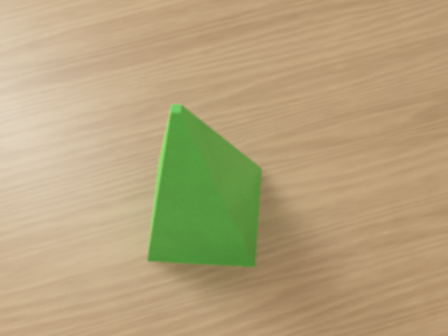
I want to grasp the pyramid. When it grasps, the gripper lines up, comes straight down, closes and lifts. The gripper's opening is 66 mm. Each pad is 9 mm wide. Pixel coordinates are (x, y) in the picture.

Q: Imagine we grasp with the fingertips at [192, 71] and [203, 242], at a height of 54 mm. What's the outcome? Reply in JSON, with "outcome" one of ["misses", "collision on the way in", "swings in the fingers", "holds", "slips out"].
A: {"outcome": "holds"}
